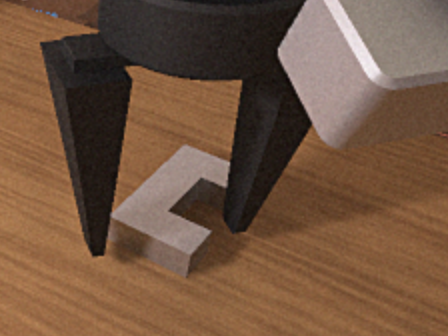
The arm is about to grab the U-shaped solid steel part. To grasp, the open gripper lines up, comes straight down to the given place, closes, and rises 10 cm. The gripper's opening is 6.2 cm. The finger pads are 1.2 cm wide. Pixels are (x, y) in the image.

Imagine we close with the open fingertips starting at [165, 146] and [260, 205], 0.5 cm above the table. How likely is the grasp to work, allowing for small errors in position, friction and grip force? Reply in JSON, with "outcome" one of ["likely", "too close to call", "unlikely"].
{"outcome": "likely"}
